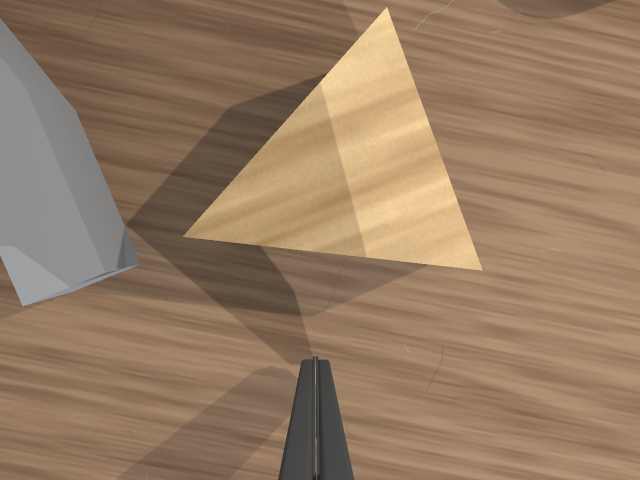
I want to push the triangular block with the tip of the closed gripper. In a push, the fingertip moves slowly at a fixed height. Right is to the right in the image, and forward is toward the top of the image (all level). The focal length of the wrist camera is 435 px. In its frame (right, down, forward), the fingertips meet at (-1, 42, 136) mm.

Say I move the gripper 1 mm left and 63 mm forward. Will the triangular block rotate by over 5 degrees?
Yes
